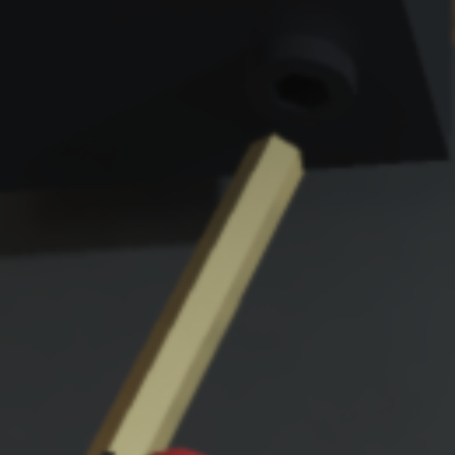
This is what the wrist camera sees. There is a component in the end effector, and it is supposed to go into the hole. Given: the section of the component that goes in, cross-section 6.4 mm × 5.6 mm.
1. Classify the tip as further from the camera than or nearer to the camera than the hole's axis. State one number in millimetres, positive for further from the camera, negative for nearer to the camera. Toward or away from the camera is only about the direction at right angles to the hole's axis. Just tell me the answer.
0
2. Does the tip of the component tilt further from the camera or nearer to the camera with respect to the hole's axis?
Further
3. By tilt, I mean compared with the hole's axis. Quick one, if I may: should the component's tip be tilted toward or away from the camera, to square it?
Toward
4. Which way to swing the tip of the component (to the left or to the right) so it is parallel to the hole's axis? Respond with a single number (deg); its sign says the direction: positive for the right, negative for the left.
-16
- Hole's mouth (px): [300, 92]
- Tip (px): [278, 156]
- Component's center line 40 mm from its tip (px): [153, 399]
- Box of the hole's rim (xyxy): [270, 73, 330, 111]
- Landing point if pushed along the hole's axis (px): [281, 88]
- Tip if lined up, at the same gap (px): [297, 160]
